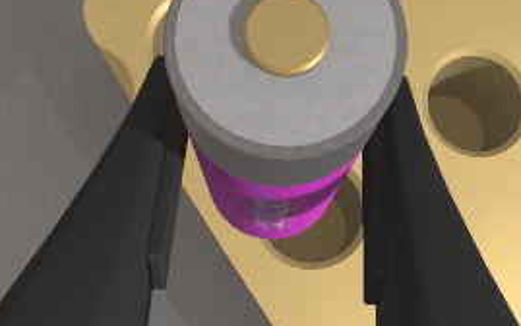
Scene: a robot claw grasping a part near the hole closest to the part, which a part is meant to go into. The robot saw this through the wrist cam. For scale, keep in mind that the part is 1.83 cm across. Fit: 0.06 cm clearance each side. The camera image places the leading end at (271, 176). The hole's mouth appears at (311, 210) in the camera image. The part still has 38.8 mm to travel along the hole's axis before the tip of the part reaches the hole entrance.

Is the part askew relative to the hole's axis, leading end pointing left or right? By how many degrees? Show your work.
Leading end at (271, 176)
50 mm back along its center line: (280, 87)
If it were straight, that would be at (280, 87)
The difference has a component of 0.0 px left
At about 11.14 px/mm, that's 0.0 / 11.14 = 0.0 mm
Its top leans asin(0.0 / 50) = 0° that way
Answer: 0 degrees

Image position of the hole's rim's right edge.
(363, 211)

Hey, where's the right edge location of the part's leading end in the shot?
(334, 177)

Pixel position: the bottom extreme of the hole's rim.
(311, 262)

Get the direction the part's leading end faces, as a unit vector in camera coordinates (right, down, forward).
[-0.10, 0.22, 0.97]

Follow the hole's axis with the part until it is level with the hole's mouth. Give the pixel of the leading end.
(268, 209)

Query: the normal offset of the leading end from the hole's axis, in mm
8.1 mm
